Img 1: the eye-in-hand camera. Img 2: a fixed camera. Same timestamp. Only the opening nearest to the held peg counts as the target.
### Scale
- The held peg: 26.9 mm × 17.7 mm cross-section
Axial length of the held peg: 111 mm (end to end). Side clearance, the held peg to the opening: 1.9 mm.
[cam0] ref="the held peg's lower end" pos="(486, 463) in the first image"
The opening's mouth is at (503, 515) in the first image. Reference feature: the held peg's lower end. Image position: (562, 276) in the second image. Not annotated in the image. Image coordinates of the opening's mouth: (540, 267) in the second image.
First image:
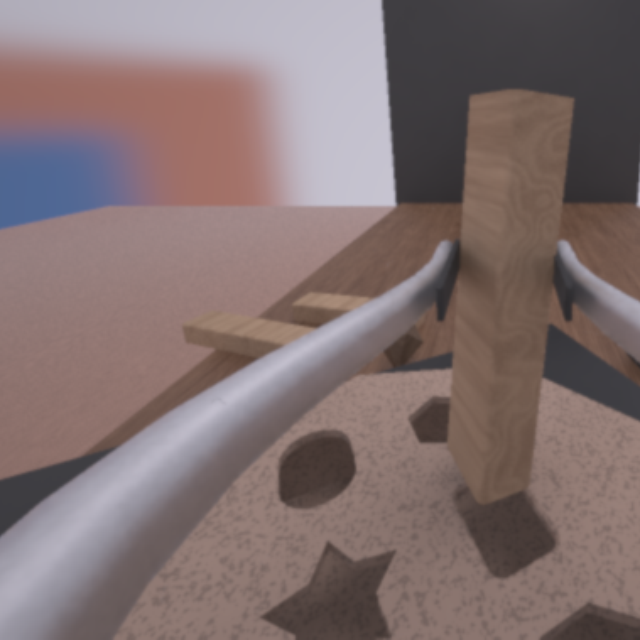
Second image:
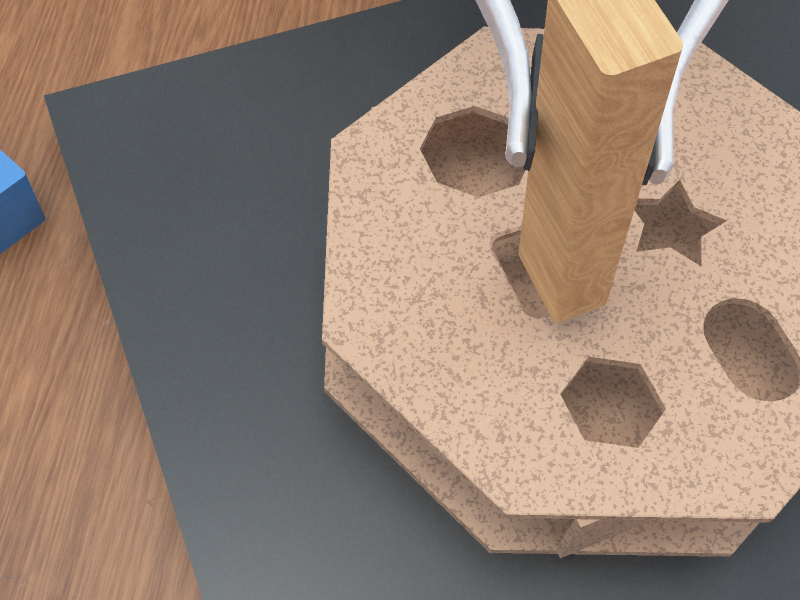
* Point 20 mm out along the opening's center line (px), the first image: (503, 460)
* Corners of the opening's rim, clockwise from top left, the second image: (488, 238), (549, 218), (594, 297), (530, 319)
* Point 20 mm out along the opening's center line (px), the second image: (551, 232)
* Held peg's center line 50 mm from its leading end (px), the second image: (581, 183)
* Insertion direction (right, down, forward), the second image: [-0.05, 0.48, 0.87]
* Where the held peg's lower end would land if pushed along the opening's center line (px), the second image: (556, 293)
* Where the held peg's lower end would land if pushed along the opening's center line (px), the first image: (487, 490)
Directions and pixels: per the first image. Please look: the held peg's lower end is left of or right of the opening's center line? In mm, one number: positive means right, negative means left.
-5.0
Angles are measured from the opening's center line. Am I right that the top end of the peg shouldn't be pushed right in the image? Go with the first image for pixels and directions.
Yes
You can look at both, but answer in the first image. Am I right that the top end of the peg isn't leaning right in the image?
No
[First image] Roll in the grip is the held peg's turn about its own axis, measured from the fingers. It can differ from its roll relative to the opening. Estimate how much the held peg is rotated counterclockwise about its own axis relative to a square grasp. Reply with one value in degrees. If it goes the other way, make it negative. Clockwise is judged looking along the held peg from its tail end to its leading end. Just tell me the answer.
29
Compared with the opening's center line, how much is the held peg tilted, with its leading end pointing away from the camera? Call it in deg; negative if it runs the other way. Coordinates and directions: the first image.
-3
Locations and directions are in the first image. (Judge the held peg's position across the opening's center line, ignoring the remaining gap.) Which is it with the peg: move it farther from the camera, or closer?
Move it closer to the camera, 8.7 mm.
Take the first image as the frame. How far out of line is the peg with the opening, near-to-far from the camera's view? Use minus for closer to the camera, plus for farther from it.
+8.7 mm
